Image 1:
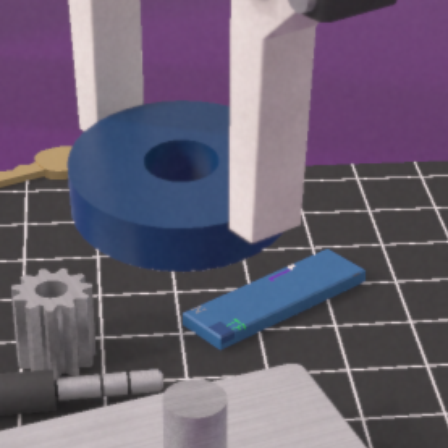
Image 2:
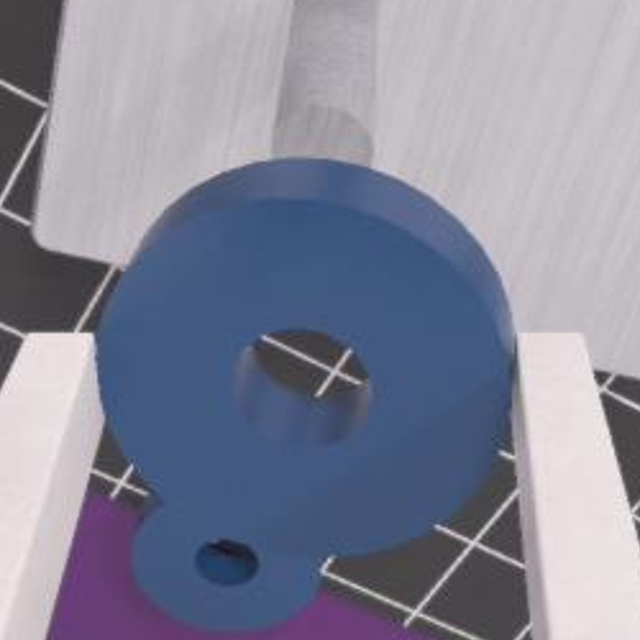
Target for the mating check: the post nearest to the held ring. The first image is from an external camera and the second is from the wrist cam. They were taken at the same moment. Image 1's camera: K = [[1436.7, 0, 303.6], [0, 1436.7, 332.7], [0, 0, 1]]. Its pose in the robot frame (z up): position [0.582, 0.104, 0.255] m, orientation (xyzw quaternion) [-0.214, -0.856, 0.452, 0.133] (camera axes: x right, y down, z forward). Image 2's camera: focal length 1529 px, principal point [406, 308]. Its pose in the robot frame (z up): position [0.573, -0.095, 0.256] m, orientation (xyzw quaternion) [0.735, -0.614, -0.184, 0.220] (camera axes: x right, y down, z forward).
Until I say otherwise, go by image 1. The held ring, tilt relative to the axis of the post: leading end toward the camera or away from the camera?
Away
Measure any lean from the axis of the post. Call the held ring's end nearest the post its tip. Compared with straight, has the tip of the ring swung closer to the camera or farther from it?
farther
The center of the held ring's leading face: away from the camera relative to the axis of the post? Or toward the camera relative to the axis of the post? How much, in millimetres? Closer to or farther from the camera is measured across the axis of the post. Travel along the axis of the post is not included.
0.4 mm away
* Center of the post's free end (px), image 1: [195, 398]
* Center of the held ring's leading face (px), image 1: [182, 204]
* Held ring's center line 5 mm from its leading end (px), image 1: [182, 181]
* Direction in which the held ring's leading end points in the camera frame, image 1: [-0.03, 0.76, 0.65]
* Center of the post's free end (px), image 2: [322, 152]
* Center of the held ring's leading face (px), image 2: [316, 339]
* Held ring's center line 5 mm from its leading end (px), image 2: [308, 365]
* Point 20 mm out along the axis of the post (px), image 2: [313, 235]
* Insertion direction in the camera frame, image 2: [0.00, -0.55, 0.84]
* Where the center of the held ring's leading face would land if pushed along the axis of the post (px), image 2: [333, 142]
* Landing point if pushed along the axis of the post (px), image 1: [185, 397]
